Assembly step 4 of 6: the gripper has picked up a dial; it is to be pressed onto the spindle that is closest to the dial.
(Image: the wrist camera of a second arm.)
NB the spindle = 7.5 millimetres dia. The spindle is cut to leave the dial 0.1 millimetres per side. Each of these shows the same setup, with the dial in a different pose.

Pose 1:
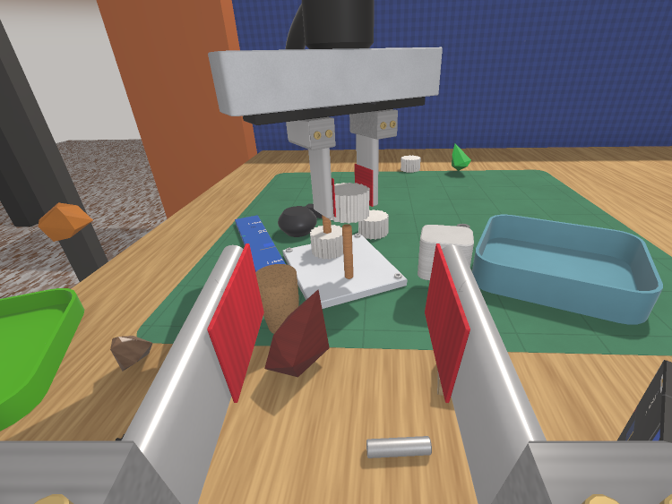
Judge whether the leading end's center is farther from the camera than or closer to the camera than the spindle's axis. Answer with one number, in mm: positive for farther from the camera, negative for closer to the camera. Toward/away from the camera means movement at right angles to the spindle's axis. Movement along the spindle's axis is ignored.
2.1
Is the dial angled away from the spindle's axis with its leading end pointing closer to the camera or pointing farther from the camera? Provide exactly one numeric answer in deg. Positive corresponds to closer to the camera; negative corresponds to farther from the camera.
1
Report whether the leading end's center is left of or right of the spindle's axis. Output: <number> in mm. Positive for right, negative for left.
1.1
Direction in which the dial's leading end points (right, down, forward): [0.00, 0.87, 0.48]

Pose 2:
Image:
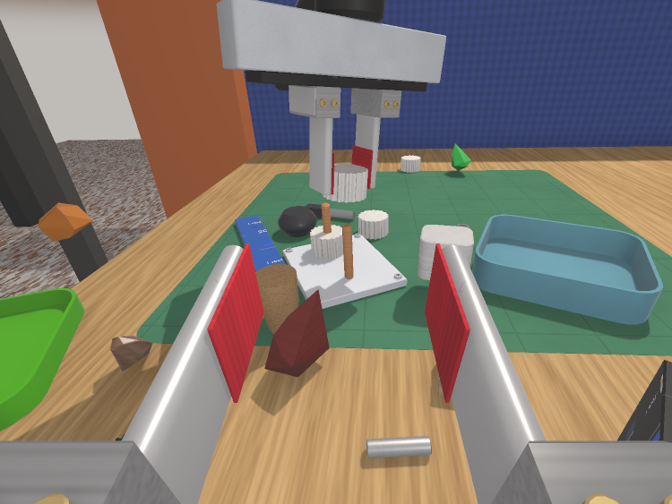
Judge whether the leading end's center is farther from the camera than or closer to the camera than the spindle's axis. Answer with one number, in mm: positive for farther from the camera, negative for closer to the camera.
3.4
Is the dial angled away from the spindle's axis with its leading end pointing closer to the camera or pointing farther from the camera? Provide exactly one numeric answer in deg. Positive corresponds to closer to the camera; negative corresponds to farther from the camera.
3
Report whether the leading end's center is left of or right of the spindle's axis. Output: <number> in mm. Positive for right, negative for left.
-0.8
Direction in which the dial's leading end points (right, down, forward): [-0.05, 0.89, 0.45]
